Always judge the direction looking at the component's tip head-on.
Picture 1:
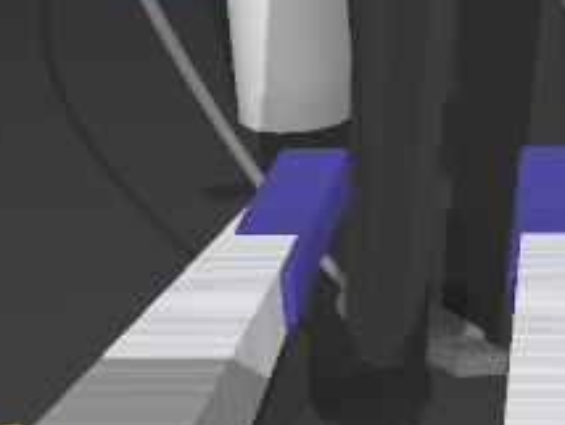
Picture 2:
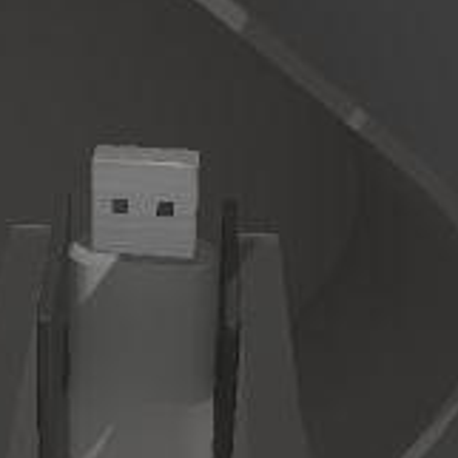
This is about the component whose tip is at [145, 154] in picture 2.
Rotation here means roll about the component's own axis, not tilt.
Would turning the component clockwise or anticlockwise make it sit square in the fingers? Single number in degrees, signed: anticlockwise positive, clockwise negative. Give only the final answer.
5
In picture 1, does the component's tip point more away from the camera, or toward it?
toward
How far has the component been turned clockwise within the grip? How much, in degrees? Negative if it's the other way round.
5
